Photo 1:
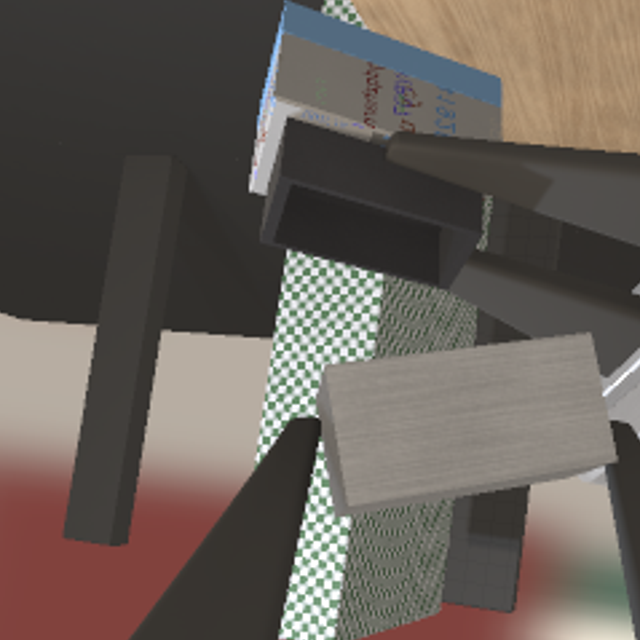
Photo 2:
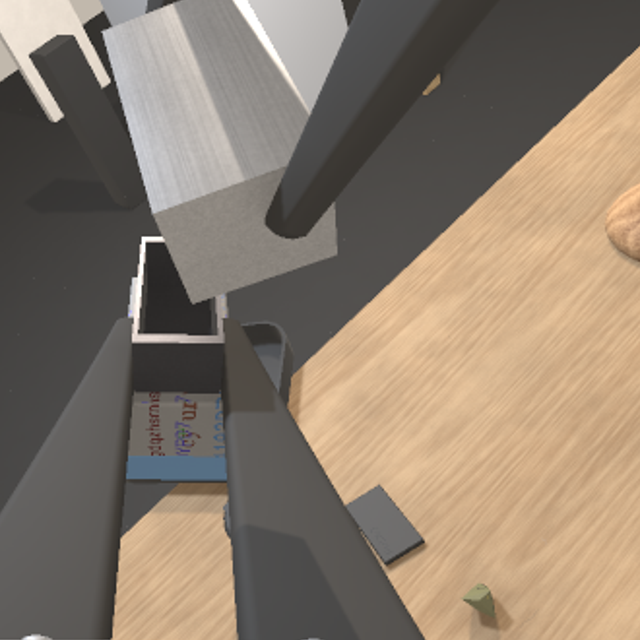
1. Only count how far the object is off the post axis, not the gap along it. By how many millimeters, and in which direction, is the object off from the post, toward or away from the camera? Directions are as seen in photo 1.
4.1 mm toward the camera

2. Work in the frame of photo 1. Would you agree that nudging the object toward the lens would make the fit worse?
Yes

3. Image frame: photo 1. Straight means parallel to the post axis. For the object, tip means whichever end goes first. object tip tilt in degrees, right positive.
-11.5

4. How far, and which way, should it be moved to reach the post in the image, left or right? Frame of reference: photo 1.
15.3 mm left

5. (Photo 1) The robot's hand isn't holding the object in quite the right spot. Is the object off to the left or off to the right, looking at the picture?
It's off to the right.

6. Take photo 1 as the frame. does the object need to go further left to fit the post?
yes

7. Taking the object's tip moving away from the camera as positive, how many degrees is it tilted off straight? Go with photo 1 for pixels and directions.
-20.2°

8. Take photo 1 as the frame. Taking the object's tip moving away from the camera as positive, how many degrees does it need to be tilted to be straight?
20.2°
